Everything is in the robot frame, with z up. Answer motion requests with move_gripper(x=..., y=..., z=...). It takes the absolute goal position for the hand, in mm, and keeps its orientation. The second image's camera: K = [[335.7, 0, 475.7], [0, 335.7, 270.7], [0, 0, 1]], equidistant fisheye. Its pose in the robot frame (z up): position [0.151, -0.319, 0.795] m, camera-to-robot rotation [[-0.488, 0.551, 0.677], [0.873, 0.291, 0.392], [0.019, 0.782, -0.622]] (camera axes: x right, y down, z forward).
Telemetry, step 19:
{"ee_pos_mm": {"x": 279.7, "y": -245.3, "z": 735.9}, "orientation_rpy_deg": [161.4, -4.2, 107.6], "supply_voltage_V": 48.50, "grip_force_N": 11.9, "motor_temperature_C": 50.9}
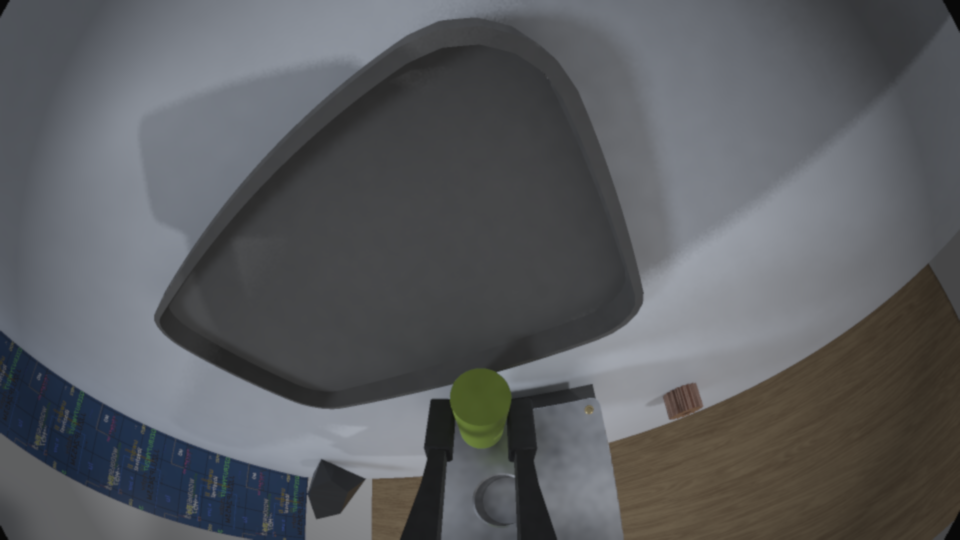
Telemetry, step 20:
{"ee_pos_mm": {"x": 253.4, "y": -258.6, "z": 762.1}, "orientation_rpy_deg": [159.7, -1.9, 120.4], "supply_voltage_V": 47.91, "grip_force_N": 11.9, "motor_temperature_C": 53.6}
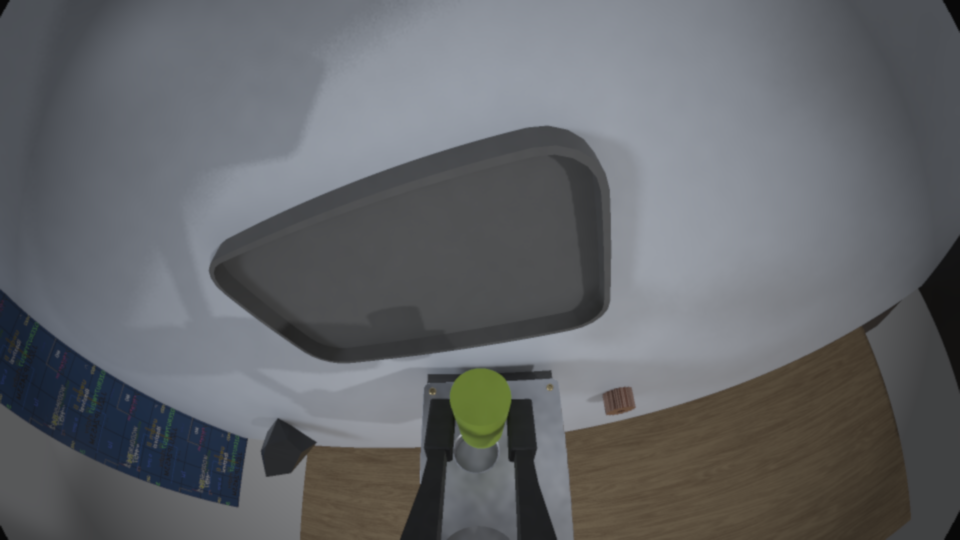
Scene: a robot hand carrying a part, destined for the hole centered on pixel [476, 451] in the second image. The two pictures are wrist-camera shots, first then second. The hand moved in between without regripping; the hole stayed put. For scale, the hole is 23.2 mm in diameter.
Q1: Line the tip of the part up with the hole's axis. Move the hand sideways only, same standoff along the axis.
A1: move_gripper(x=255.0, y=-261.4, z=767.3)

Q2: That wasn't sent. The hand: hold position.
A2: move_gripper(x=253.4, y=-258.6, z=762.1)
